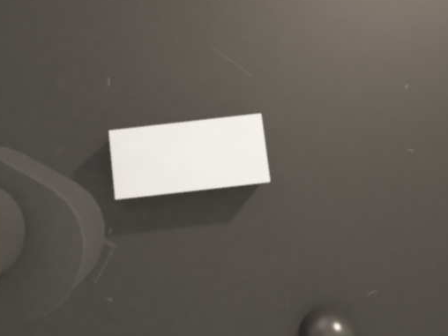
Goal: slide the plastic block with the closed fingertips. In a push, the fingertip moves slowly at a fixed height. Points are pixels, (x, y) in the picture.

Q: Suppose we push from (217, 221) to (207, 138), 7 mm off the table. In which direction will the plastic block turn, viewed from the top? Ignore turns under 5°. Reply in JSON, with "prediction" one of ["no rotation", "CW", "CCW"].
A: {"prediction": "CCW"}
